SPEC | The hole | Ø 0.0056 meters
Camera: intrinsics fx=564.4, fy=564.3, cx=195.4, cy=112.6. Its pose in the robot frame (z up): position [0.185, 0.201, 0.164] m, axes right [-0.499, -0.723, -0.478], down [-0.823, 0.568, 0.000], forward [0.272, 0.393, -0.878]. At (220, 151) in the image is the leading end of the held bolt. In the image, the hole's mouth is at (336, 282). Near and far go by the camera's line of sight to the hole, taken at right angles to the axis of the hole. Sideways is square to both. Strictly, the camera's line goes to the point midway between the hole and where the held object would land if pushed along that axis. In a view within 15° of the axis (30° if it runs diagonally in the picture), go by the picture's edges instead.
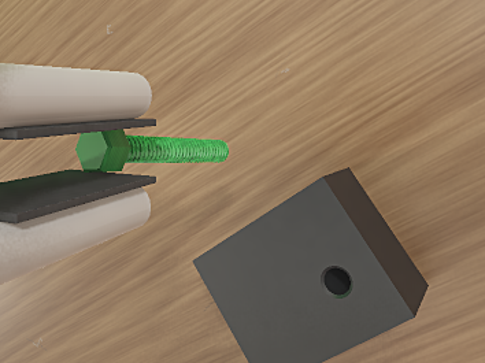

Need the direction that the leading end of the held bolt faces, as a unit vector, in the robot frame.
[-0.15, -0.10, -0.98]
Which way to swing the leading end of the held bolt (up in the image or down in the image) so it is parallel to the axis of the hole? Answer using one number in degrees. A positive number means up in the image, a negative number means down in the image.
+7.7
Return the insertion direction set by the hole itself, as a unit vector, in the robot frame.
[0.00, 0.00, -1.00]
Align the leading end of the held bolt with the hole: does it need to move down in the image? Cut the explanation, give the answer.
yes
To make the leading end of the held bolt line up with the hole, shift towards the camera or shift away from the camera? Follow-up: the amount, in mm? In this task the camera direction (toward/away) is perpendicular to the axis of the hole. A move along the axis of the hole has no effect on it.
7.7 mm towards
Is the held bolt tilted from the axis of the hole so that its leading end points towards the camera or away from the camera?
towards
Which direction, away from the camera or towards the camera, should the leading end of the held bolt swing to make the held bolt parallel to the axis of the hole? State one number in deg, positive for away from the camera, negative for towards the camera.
+6.7
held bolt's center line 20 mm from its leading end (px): (157, 149)
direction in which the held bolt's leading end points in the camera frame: [0.62, 0.07, 0.79]
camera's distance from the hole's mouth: 12.6 cm
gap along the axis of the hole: 8.7 mm
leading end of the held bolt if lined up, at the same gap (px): (324, 293)
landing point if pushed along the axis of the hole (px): (236, 148)
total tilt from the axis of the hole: 10.2°
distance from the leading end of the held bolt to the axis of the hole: 35.3 mm
